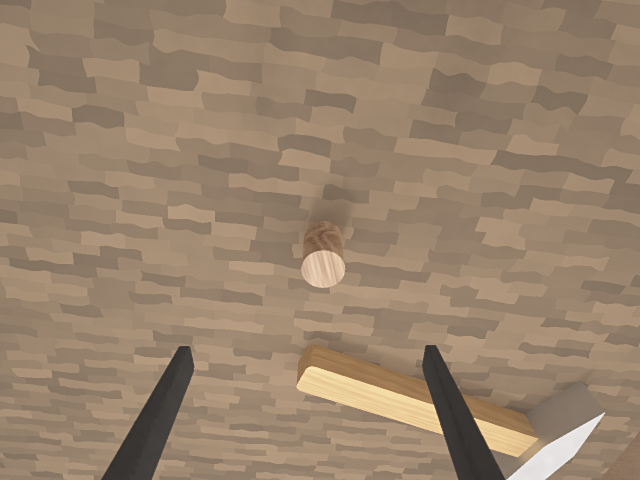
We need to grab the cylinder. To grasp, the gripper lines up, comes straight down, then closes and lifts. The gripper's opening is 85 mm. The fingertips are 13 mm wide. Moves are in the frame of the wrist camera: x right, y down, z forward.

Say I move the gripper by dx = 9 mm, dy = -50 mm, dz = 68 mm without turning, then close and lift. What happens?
It slips out as the fingers close.
